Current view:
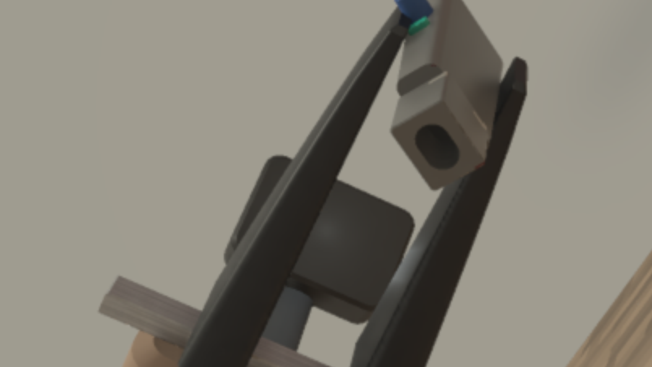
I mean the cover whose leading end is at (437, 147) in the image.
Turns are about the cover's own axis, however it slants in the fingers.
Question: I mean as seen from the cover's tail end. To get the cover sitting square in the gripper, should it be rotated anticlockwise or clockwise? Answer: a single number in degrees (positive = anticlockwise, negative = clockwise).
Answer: -32

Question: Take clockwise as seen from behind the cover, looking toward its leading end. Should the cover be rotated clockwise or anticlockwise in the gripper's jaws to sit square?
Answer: Clockwise

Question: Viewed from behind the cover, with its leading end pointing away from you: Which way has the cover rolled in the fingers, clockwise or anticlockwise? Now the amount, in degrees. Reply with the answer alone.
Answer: 32 degrees anticlockwise
